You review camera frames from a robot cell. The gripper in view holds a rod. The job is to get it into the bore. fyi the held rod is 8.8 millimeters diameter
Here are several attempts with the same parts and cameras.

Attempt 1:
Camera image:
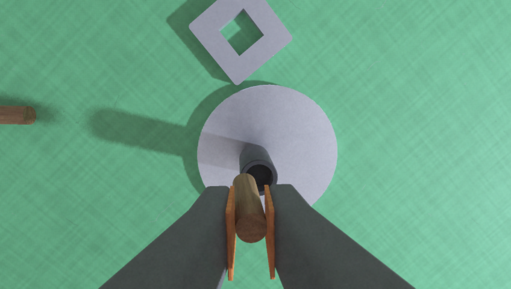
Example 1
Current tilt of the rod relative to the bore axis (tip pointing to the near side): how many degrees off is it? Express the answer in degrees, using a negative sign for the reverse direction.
2
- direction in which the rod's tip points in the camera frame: [-0.10, -0.21, 0.97]

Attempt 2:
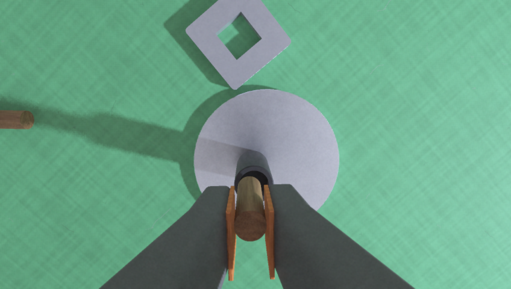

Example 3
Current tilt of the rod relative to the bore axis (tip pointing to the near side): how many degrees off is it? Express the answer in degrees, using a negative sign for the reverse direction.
0
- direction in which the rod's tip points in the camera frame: [-0.03, -0.15, 0.99]
